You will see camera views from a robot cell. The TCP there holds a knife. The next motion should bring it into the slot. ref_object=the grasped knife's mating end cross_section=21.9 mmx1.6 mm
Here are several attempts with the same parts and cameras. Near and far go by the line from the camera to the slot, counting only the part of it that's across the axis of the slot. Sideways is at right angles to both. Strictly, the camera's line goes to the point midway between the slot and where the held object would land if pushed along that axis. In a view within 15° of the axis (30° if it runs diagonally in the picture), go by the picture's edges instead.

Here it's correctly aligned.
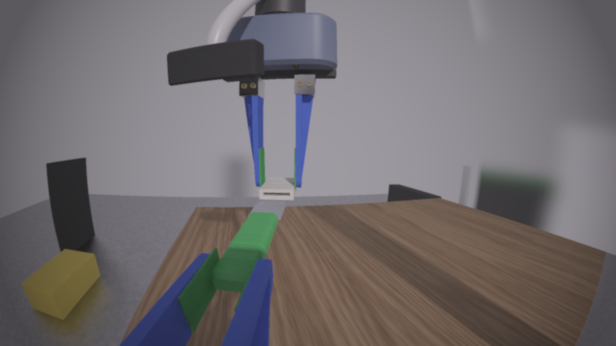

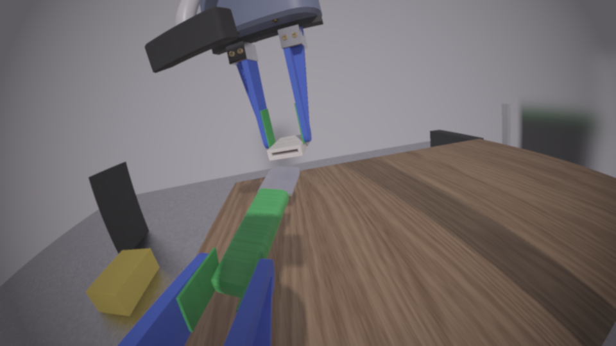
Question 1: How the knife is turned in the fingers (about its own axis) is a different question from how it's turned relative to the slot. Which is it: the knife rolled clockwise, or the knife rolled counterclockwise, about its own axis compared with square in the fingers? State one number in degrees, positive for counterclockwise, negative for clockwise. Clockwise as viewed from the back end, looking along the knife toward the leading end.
2
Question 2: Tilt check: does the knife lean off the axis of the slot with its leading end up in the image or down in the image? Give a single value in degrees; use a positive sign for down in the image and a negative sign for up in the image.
-9

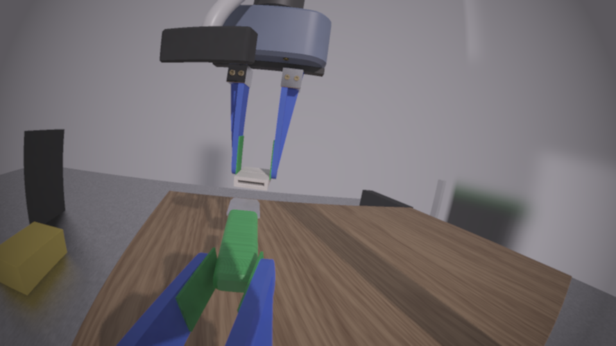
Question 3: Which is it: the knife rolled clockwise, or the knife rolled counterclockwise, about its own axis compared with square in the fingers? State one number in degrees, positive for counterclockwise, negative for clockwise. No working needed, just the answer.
-9
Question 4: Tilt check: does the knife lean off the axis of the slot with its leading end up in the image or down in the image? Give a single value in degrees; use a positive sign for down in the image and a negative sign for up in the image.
-1

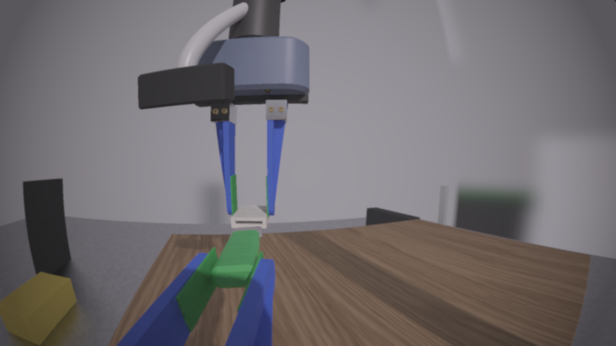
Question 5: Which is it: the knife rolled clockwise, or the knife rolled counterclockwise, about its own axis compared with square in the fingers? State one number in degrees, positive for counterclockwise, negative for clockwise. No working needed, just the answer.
5
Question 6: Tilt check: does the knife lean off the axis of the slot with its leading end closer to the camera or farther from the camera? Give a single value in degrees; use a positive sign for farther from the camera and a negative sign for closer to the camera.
10

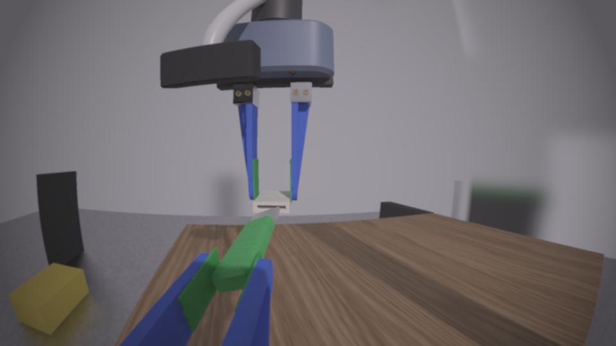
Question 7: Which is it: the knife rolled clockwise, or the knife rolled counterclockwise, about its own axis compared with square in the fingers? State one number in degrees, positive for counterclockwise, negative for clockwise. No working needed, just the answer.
19
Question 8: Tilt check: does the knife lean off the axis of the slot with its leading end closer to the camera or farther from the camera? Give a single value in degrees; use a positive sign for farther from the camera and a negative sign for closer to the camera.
0

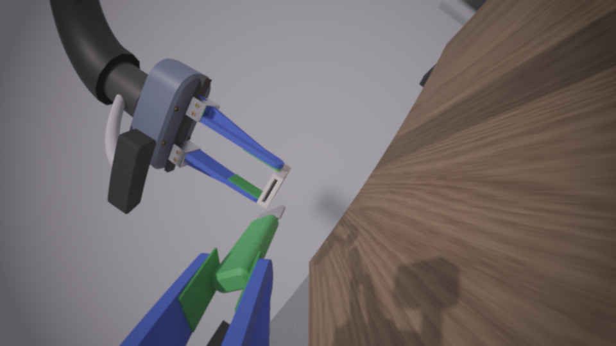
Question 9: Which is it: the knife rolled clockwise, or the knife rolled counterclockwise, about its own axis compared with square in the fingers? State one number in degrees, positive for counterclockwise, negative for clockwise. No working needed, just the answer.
22
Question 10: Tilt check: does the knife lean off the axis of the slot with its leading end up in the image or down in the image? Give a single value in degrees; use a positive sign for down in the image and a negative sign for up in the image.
6

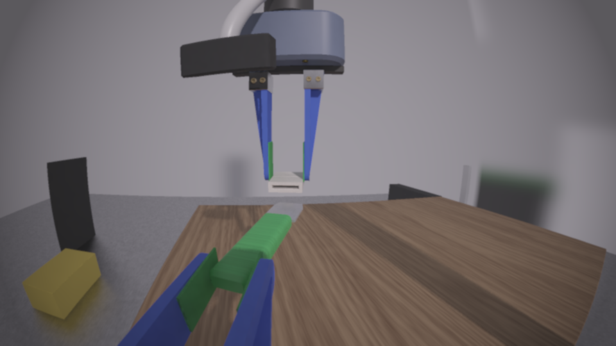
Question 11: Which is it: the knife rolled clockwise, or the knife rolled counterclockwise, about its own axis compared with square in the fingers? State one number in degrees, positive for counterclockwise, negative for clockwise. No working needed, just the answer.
0

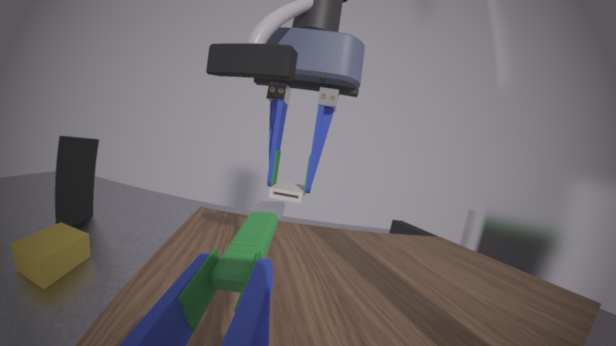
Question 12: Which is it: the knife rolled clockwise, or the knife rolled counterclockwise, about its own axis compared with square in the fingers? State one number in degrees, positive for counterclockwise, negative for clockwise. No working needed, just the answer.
0
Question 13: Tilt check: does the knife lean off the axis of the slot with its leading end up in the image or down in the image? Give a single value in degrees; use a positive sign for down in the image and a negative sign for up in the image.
-6
